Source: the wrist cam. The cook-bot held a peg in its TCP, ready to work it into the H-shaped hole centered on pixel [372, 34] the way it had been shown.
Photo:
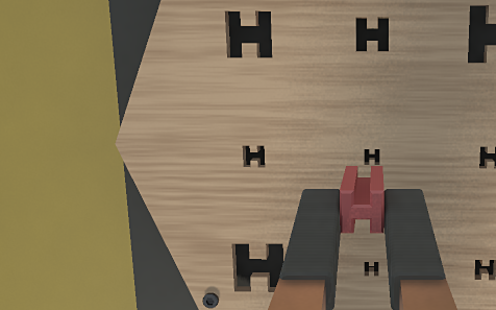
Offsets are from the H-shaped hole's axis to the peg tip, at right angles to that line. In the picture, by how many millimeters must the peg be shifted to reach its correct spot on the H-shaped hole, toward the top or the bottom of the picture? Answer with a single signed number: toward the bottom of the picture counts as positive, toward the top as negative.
-39.2 mm

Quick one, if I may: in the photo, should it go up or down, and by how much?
Up, 39.2 mm

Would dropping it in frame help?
No

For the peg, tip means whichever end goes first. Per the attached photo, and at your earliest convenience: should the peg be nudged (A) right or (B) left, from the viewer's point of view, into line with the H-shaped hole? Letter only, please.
A

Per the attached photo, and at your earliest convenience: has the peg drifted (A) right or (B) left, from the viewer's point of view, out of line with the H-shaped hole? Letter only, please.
B

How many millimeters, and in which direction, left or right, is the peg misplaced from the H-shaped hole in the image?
1.7 mm, left
